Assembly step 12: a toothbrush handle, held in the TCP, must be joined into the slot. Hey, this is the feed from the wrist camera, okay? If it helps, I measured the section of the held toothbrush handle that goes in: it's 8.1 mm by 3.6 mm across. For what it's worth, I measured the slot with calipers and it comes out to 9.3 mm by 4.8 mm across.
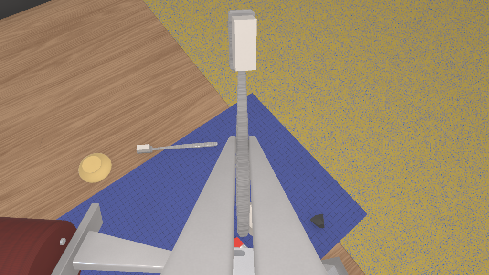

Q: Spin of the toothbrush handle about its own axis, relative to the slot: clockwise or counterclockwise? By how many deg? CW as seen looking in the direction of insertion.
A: counterclockwise, 9°
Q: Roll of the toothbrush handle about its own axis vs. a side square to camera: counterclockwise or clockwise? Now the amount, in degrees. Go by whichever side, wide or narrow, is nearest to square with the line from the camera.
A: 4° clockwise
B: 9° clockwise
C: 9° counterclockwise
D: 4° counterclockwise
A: C
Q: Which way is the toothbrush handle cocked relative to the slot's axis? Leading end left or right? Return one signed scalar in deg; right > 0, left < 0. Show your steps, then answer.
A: Leading end at (243, 235)
50 mm back along its center line: (242, 174)
If it were straight, that would be at (247, 175)
The difference has a component of 5.2 px left
At about 1.75 px/mm, that's 5.2 / 1.75 = 3.0 mm
Its tail end leans asin(3.0 / 50) = 3° that way, so its leading end points right
Answer: +3
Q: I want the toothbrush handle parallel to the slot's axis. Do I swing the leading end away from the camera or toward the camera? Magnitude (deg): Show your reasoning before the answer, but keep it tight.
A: If it were straight, the toothbrush handle would be seen about 40° from end-on
It's seen about 41° from end-on
Its tail end leans 41 - 40 = 1° away from the camera, so its leading end points toward the camera
Answer: away, 1°
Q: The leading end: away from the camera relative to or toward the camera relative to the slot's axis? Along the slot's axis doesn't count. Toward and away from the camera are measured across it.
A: away
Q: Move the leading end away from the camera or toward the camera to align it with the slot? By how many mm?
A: toward, 4.6 mm
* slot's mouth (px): (238, 253)
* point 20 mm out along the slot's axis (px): (239, 232)
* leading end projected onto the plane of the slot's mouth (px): (242, 247)
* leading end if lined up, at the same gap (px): (239, 240)
